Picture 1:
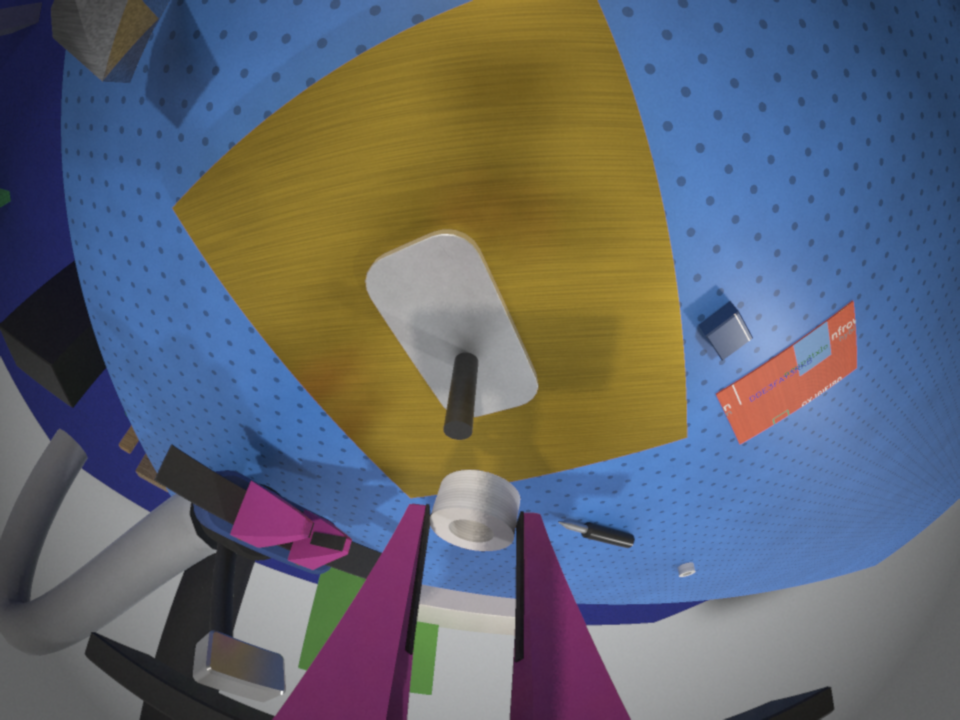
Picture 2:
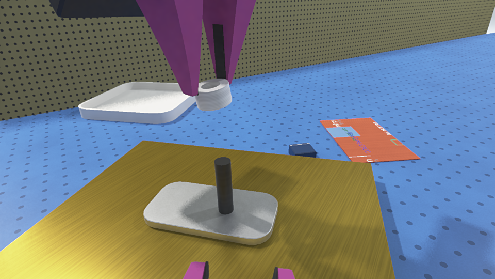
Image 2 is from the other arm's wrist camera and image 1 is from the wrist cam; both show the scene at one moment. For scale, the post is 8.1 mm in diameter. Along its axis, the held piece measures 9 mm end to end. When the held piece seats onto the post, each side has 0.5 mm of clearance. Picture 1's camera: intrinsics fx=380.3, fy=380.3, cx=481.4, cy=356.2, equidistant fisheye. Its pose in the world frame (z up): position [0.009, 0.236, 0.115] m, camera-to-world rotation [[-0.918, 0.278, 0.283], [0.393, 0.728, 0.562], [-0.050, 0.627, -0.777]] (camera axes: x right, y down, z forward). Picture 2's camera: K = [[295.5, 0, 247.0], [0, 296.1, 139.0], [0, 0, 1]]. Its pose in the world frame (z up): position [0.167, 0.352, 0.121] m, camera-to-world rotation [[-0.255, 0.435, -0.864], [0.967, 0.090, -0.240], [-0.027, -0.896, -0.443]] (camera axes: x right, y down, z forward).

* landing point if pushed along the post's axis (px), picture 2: (218, 149)
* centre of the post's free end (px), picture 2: (222, 161)
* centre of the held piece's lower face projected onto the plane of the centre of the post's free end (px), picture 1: (485, 407)
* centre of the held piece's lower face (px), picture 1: (480, 494)
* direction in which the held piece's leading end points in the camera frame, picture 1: [0.19, -0.56, 0.80]

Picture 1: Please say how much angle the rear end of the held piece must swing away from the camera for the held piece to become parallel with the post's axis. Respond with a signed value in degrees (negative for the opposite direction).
3
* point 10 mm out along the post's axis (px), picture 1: (454, 460)

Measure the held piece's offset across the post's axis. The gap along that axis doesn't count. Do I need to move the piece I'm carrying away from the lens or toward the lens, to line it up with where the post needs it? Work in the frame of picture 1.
I need to move it away from the lens.
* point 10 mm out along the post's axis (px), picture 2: (221, 142)
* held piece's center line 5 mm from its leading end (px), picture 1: (475, 513)

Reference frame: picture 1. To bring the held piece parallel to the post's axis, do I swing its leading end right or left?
left

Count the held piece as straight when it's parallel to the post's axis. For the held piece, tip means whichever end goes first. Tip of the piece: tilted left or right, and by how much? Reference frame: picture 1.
Right by 8°
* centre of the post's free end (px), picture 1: (457, 430)
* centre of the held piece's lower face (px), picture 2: (214, 103)
